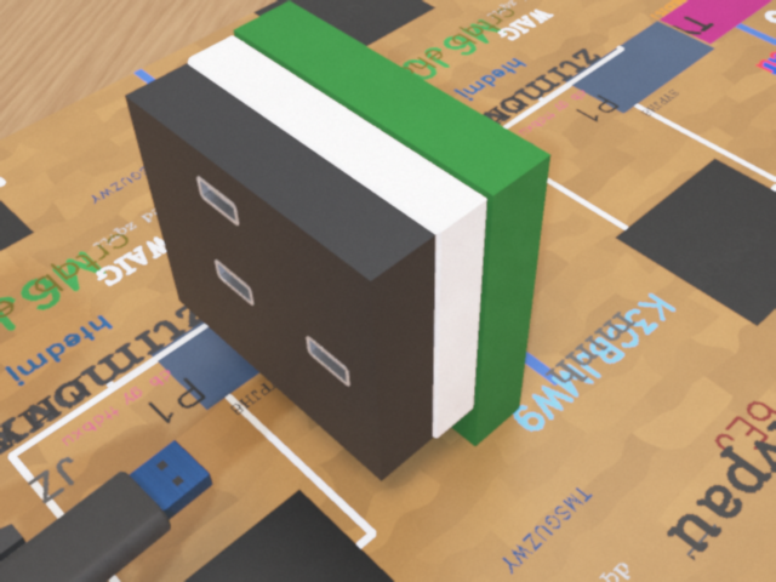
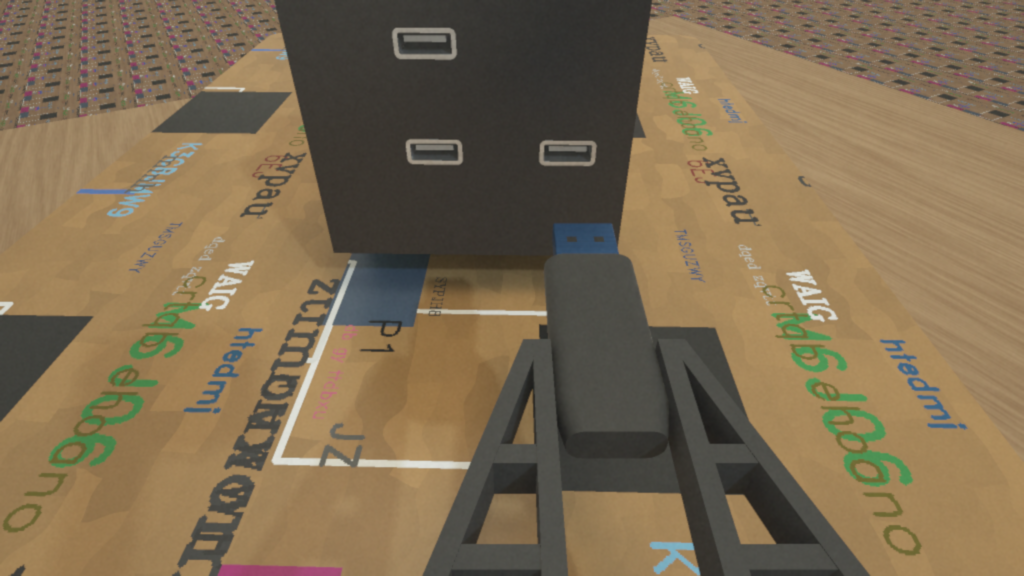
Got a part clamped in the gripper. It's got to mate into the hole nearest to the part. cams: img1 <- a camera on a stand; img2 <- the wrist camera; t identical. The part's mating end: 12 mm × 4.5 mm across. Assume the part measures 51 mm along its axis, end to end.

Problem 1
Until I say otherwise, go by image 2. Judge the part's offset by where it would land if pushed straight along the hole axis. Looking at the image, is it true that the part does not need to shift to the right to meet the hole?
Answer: Yes
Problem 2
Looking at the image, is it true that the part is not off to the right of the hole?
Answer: No
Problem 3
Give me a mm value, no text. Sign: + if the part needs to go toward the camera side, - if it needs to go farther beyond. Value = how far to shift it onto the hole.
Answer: -0.6
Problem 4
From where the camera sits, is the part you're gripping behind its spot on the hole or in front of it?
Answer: In front
